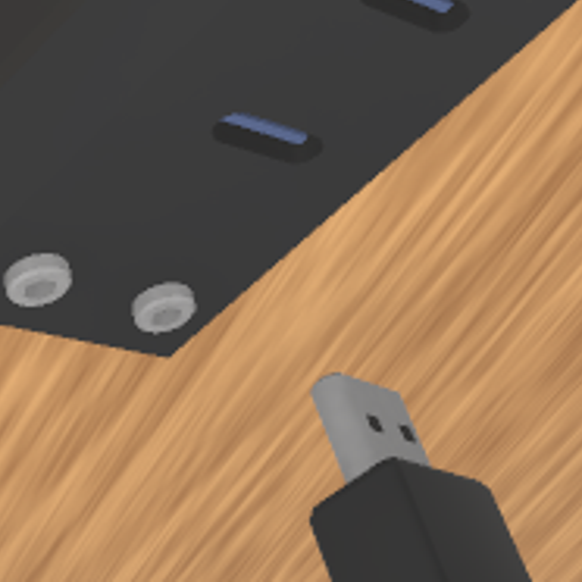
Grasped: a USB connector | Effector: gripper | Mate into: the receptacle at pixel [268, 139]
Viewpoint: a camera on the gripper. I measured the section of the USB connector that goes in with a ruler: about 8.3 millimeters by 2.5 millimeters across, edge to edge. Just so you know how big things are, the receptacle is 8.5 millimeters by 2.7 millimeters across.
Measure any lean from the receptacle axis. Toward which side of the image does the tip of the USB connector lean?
Left
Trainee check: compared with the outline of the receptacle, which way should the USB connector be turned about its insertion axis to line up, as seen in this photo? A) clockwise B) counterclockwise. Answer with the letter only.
B
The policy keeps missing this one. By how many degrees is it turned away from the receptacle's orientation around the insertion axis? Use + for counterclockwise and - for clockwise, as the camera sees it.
-9.6°
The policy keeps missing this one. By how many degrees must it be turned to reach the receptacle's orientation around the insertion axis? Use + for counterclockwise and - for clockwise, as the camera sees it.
9.6°
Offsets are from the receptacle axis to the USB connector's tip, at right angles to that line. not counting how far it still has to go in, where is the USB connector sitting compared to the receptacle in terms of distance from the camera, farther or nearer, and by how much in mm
farther, 12.5 mm
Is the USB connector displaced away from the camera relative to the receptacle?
Yes
